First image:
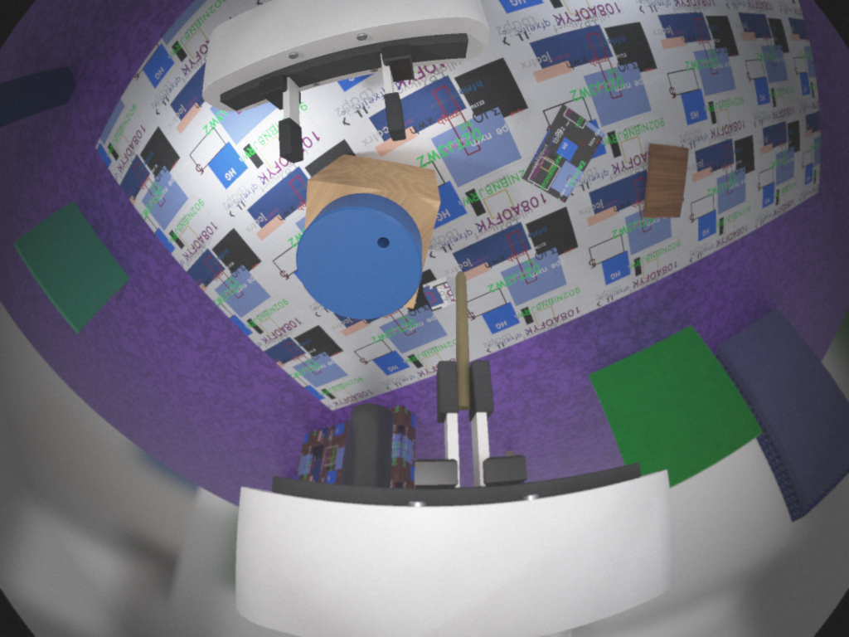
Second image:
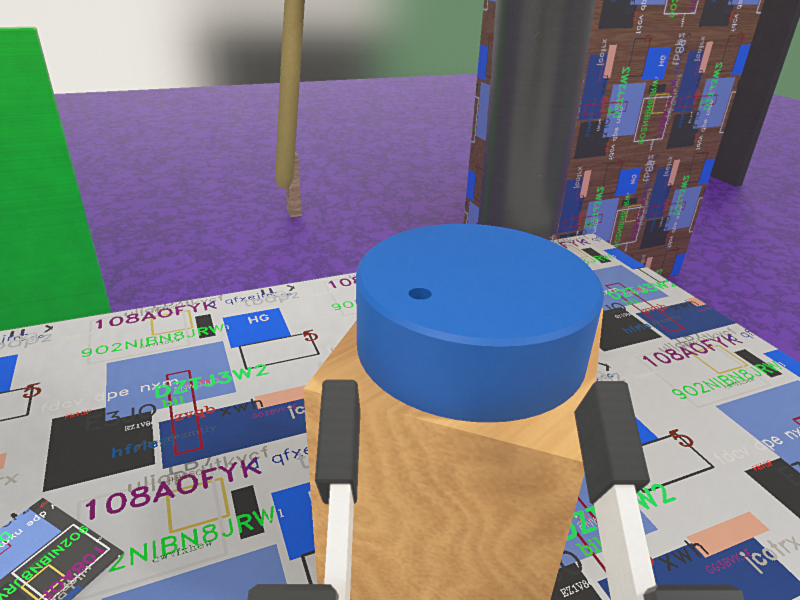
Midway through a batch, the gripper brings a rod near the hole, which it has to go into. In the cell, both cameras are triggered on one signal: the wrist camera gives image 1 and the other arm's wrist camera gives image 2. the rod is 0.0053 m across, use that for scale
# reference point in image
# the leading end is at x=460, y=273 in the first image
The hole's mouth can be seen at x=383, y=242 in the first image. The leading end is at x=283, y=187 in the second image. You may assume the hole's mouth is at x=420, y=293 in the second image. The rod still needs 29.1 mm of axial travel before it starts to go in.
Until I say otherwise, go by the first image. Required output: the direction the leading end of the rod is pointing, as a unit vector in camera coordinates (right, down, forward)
[0.05, -0.80, 0.59]
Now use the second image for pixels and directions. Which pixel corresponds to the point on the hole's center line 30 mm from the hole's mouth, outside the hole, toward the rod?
x=425, y=199
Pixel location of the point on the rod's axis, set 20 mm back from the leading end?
x=287, y=115
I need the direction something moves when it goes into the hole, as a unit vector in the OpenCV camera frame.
[-0.03, 0.86, 0.52]
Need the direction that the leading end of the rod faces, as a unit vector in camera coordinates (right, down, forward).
[-0.12, 0.95, 0.29]
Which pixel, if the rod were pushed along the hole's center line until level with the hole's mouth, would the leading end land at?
x=290, y=276
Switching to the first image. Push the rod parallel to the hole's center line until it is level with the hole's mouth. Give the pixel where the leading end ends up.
x=455, y=247
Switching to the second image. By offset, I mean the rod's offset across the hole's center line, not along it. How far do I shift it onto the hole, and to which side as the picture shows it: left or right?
40 mm to the right
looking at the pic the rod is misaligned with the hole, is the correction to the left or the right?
to the right
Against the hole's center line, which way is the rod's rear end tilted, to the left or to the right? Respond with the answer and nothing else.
Right
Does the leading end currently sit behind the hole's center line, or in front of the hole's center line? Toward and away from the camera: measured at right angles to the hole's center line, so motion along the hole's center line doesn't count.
Behind
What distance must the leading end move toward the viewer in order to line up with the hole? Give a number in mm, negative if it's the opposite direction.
11
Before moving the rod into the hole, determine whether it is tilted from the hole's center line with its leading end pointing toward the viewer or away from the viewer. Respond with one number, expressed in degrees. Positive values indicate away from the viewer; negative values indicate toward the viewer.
-14
